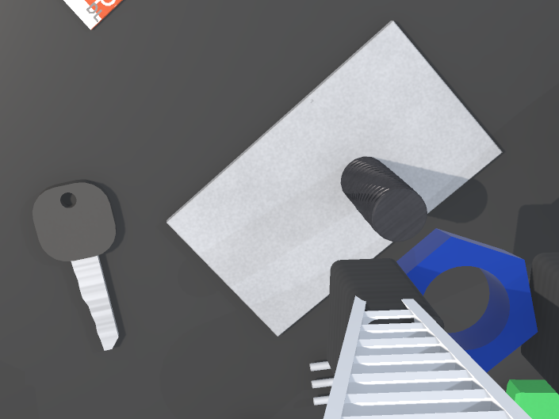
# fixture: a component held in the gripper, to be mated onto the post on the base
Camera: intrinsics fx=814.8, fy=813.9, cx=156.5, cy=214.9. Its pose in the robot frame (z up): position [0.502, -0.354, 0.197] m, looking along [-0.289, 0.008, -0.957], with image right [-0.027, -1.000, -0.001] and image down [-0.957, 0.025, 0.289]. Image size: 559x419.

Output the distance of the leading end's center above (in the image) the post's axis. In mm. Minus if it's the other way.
-1.1
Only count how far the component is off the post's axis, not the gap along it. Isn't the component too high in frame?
No
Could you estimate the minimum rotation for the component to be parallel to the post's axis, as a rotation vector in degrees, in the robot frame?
[6, -11, 0]
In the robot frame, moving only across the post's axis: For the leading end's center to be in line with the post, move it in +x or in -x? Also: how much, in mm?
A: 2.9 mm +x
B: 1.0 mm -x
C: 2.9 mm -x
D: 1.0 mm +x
D
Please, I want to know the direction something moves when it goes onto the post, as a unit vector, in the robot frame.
[0.00, 0.00, -1.00]
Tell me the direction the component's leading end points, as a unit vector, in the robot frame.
[-0.19, -0.10, -0.98]
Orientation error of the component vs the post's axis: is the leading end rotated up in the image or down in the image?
down
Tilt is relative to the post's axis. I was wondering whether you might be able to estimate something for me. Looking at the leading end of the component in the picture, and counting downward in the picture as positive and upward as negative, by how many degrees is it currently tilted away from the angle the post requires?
+11°
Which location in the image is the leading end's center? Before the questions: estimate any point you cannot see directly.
[448, 294]
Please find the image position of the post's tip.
[400, 216]
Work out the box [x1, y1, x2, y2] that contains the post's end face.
[372, 189, 427, 242]
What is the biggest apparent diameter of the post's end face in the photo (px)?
56
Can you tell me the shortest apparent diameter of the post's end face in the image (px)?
51
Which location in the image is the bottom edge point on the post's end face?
[397, 242]
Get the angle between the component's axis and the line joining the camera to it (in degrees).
18
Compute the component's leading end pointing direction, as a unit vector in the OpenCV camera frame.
[0.11, -0.11, 0.99]
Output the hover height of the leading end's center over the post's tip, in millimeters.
40.1
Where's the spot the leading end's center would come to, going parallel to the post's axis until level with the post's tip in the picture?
[382, 221]
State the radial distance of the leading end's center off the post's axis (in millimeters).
3.7
